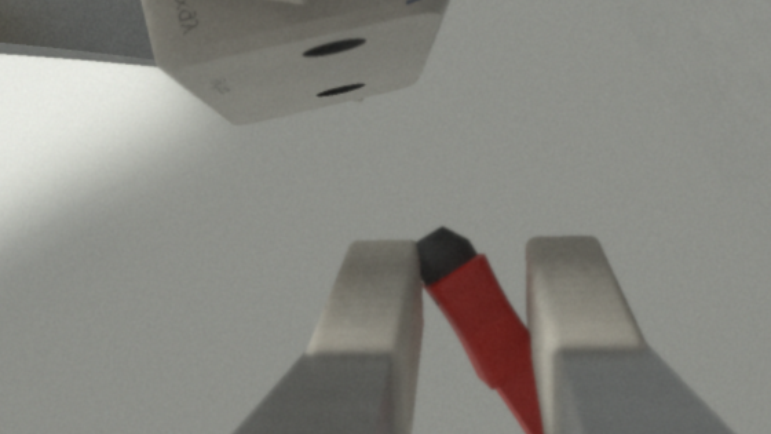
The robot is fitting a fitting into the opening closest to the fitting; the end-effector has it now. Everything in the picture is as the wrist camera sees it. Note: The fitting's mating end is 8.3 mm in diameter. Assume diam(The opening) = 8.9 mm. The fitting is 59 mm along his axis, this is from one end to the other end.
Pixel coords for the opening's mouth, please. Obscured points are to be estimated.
(334, 47)
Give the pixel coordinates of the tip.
(429, 233)
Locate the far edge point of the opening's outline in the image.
(336, 53)
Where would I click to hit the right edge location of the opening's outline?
(366, 40)
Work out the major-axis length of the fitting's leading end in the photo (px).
31 px
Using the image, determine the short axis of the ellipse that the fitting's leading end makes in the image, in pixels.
1 px
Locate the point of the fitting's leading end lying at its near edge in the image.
(430, 234)
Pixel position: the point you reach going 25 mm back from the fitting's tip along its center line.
(527, 392)
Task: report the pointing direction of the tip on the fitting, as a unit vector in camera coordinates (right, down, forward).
[-0.52, -0.85, 0.01]
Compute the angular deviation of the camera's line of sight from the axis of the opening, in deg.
79 degrees
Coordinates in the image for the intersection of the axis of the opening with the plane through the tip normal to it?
(381, 245)
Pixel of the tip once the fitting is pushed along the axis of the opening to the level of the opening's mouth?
(382, 38)
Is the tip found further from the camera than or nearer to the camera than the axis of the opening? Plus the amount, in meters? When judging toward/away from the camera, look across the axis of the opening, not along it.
further, 0.002 m
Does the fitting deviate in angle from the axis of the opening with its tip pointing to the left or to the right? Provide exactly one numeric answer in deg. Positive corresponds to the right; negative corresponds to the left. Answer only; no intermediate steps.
-18
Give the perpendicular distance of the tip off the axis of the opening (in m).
0.007 m
